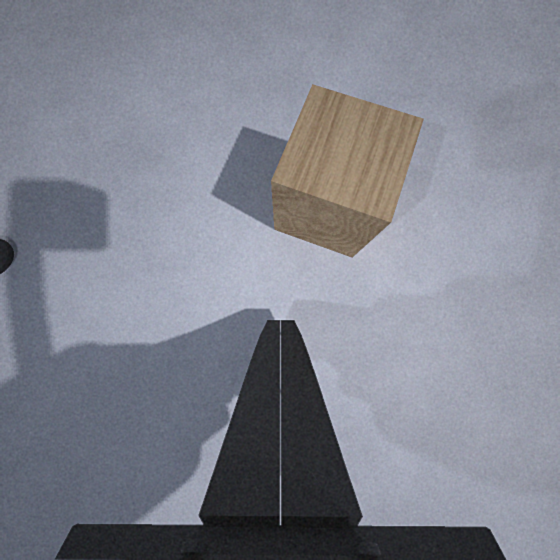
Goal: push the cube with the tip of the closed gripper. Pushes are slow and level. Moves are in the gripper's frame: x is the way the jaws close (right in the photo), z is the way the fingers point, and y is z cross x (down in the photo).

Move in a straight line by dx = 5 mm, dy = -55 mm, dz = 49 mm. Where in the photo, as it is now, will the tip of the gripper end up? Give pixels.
[289, 199]

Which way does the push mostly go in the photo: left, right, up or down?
up

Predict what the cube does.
It slides, and turns clockwise by about 30° (seen from above).

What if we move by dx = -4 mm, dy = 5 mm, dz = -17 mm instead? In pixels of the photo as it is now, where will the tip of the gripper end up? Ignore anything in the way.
[272, 363]

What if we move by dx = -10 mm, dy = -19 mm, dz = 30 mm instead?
[263, 269]
